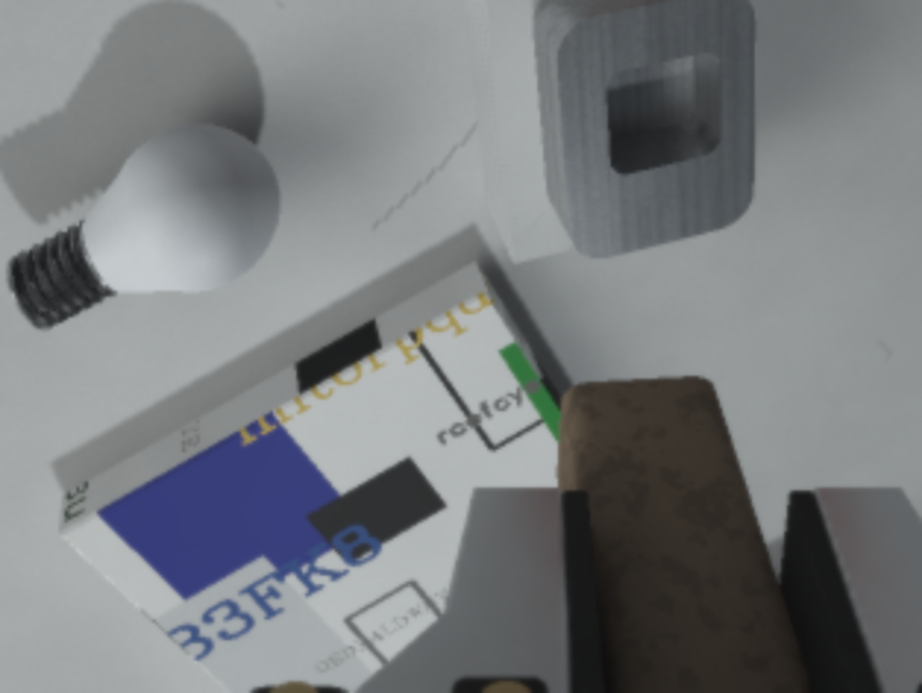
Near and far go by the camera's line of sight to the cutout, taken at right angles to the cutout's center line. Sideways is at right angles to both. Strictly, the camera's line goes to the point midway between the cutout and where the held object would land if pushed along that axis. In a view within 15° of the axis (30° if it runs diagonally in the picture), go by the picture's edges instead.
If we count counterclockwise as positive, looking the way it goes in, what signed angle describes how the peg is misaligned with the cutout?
-5°
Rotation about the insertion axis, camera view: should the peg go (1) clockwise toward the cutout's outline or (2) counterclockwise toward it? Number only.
2
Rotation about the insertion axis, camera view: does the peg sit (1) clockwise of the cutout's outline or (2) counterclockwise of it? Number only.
1
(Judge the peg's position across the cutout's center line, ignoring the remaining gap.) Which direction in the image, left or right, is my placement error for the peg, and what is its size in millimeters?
Left, 24.0 mm
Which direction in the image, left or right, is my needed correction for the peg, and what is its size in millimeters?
Right, 24.0 mm
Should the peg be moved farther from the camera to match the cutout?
No
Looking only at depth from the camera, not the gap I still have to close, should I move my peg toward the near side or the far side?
Toward the near side.
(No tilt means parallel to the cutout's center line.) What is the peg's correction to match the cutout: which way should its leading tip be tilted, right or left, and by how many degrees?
Left, 11 degrees
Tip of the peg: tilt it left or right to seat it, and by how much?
Left by 11°
